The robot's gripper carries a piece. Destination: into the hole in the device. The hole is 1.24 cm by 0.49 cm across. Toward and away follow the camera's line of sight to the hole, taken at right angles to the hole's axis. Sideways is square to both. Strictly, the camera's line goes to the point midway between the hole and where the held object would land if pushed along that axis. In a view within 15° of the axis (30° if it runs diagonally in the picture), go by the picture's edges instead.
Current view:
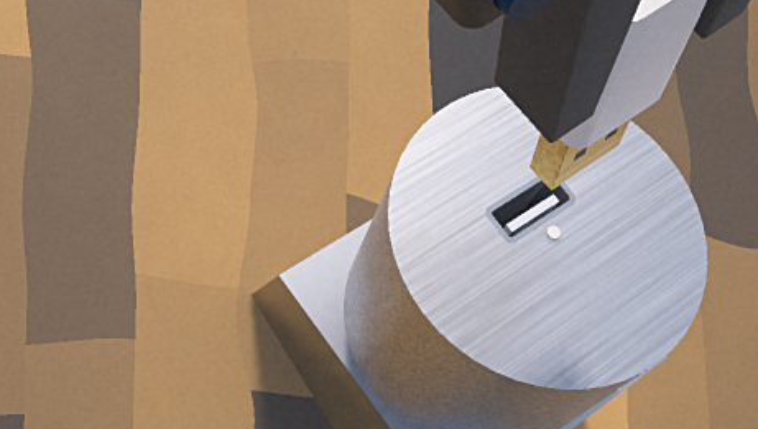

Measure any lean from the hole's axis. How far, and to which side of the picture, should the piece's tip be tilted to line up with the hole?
9.4° to the left
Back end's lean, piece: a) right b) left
b
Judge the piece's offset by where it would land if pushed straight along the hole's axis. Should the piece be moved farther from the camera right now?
Yes
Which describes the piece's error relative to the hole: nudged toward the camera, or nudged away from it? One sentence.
It's nudged toward the camera.
